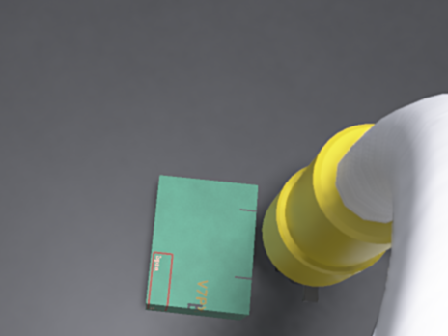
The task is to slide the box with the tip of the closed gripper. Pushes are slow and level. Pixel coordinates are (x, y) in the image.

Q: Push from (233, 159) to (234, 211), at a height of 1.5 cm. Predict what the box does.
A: It slides, and turns clockwise by about 15° (seen from above).
